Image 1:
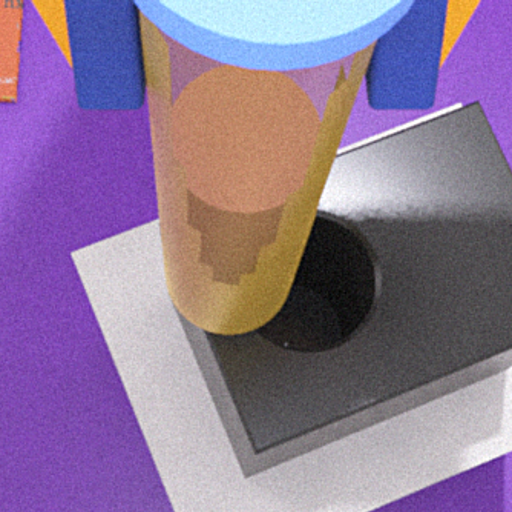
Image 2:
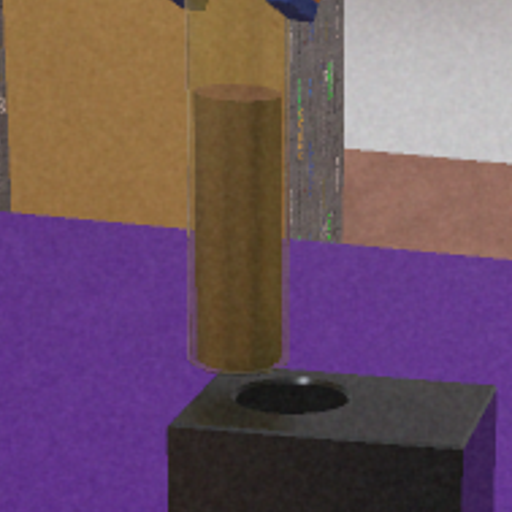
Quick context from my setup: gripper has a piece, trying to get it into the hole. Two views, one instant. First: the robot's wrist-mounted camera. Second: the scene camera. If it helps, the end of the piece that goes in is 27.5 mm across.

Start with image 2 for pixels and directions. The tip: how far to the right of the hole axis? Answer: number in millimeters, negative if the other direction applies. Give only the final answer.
-15

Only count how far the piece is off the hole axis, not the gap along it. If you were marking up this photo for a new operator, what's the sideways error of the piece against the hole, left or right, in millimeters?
Left, 15 mm

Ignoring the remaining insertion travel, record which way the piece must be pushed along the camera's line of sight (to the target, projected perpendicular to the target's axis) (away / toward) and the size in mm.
Toward, 11 mm

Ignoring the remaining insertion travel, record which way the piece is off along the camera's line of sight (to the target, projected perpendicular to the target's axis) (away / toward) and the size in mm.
Away, 11 mm

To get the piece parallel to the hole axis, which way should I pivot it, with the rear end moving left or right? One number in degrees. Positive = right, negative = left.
0

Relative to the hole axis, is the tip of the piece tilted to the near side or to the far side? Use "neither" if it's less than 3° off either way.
neither
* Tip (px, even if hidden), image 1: [228, 273]
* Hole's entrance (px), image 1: [307, 279]
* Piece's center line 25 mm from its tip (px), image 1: [232, 239]
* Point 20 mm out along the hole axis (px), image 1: [316, 254]
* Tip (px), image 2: [238, 362]
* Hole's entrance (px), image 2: [292, 395]
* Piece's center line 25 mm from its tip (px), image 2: [238, 277]
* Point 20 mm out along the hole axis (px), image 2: [292, 327]
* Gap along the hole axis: 6 mm
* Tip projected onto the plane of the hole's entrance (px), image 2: [239, 384]
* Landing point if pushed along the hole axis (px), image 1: [227, 280]
